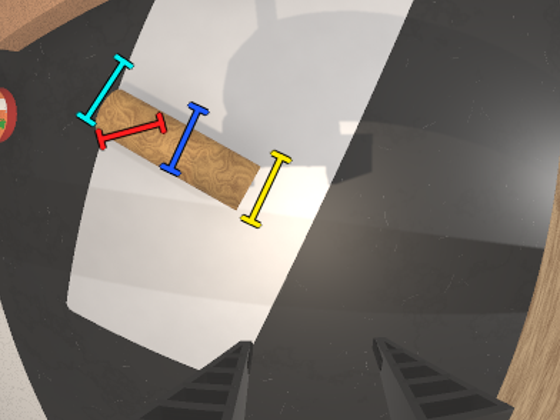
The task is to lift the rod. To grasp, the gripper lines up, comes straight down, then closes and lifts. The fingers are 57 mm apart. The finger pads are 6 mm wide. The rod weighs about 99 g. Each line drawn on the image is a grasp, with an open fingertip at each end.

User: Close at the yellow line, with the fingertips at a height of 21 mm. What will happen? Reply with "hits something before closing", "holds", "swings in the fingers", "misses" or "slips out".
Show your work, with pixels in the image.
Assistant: Open fingertips: (250, 221) and (281, 156)
Way in: clear.
Between the pads: nothing. They close 8 mm to the side of it.
Answer: misses
